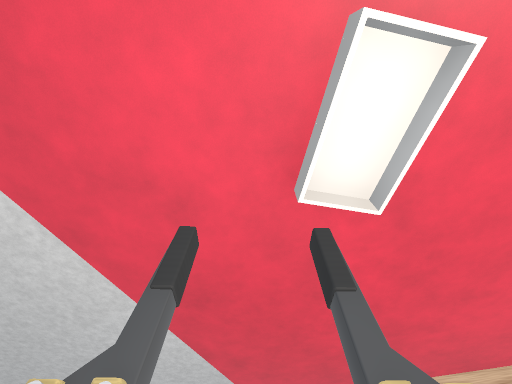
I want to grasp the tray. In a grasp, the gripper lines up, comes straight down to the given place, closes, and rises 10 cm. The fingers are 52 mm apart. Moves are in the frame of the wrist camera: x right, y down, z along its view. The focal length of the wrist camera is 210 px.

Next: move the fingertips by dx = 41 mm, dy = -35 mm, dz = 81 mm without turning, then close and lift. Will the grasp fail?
No.

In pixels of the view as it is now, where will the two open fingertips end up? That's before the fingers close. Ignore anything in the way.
(273, 174) and (334, 175)
